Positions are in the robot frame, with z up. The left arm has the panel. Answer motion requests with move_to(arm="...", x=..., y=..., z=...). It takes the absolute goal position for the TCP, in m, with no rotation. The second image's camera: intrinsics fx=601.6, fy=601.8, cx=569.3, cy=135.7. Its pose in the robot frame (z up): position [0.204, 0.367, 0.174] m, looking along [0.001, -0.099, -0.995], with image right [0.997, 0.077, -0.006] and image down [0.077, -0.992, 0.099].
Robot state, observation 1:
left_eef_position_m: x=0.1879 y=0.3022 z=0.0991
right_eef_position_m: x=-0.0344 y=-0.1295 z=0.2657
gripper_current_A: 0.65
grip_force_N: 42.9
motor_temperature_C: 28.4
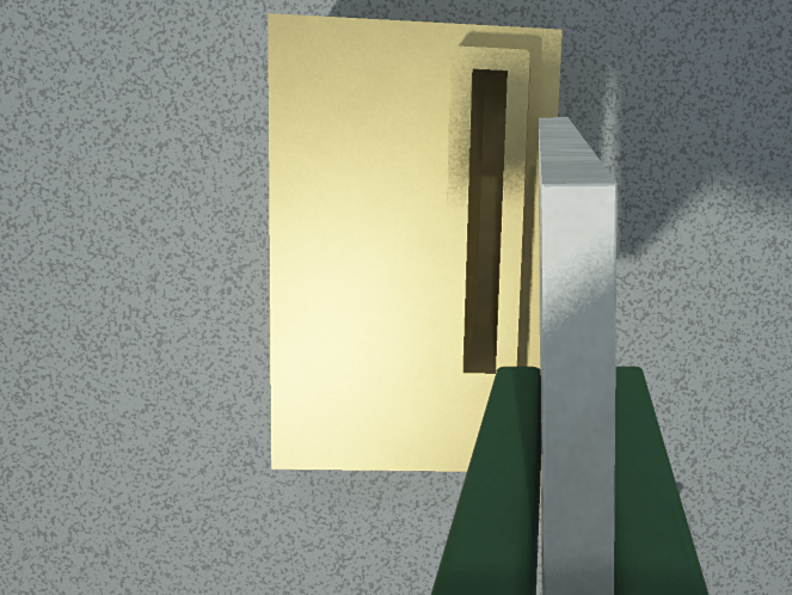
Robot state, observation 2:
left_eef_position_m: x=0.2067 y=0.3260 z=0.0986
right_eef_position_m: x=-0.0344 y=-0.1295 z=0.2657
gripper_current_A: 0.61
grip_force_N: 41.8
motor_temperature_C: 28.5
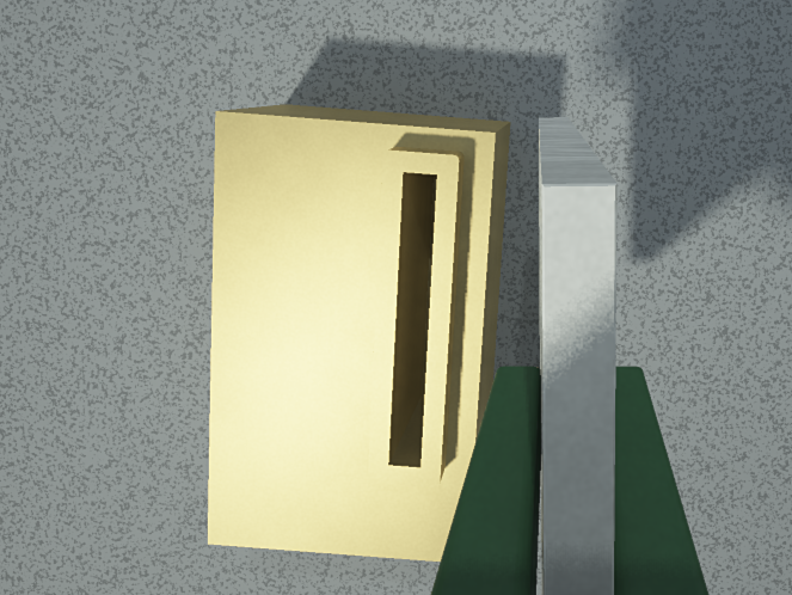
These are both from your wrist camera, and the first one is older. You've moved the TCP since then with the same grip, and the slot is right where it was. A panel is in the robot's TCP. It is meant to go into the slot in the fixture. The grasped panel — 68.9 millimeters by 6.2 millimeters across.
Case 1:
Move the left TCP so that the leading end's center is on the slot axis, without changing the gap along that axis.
move_to(arm="left", x=0.1749, y=0.3098, z=0.0986)
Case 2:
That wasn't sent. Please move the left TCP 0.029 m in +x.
move_to(arm="left", x=0.2357, y=0.3260, z=0.0986)
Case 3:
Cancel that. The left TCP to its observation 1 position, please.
move_to(arm="left", x=0.1879, y=0.3022, z=0.0991)
